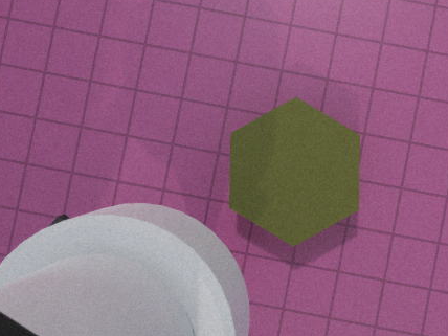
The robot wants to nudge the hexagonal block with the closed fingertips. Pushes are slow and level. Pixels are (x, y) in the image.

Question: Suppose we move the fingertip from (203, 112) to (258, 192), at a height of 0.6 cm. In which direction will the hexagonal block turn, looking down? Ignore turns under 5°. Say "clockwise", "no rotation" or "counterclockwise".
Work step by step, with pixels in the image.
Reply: In the image, it goes mostly down.
The center of mass is at (296, 170).
The push's line passes left of the center of mass.
Pushing down, left of the center of mass, turns it counterclockwise.
Answer: counterclockwise
